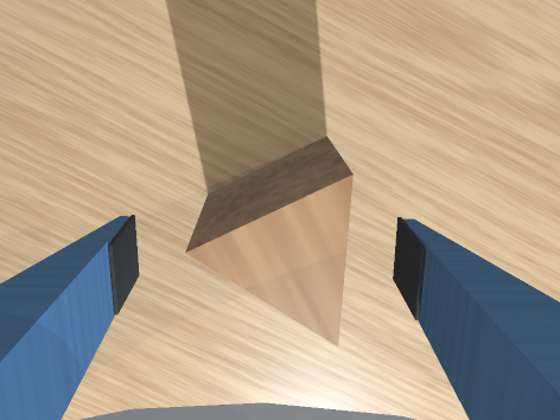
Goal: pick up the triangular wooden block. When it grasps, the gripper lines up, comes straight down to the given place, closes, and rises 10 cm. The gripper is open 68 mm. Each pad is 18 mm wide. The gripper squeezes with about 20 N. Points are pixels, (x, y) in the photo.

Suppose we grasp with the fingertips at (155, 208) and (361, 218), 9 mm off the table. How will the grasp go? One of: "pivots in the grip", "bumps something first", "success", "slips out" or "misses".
success
